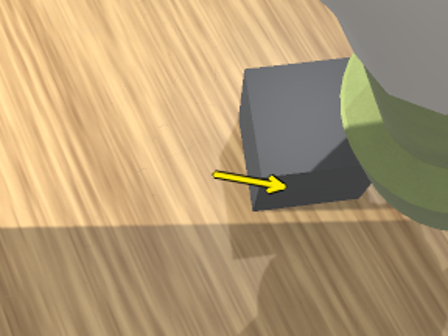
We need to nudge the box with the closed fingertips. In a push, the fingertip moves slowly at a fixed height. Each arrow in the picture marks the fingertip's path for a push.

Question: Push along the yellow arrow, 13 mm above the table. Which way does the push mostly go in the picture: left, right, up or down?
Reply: right

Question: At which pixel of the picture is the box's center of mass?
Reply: (305, 137)

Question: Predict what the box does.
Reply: It slides, and turns counterclockwise by about 15° (seen from above).
